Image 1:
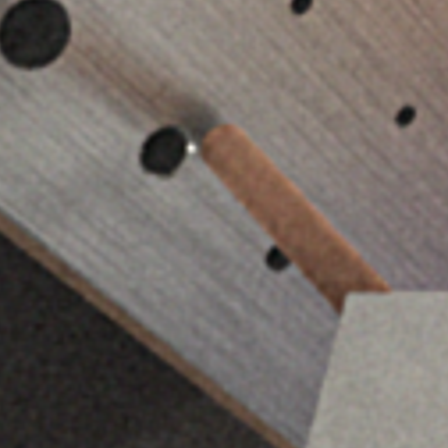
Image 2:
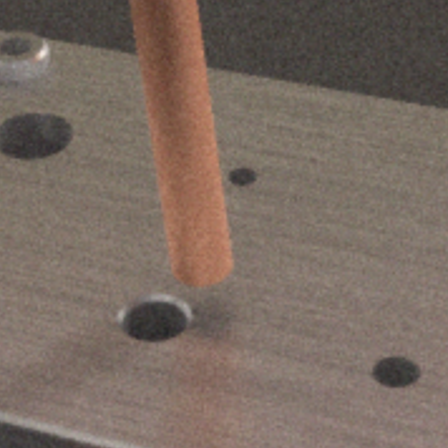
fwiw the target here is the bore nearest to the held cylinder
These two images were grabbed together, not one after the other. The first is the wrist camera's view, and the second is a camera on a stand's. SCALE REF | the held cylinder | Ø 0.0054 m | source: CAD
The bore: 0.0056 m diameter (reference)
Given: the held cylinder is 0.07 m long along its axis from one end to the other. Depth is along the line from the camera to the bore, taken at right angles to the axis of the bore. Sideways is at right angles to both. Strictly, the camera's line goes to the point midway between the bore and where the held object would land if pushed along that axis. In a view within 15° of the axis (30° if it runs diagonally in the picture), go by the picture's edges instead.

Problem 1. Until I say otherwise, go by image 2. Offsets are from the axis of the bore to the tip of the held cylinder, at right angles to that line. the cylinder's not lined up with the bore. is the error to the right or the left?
to the right
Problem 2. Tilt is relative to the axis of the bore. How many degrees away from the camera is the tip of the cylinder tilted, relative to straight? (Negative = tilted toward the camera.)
4°
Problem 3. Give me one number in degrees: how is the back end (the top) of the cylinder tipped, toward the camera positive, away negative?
+4°
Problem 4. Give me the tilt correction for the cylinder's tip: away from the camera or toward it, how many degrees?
Toward the camera, 4°
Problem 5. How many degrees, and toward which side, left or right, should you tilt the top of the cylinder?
3 degrees, right
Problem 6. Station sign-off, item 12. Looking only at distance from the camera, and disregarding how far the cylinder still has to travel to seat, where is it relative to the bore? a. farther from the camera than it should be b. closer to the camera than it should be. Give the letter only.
a
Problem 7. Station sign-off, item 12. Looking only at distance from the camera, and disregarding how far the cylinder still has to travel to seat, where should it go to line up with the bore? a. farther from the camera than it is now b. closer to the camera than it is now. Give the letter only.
b
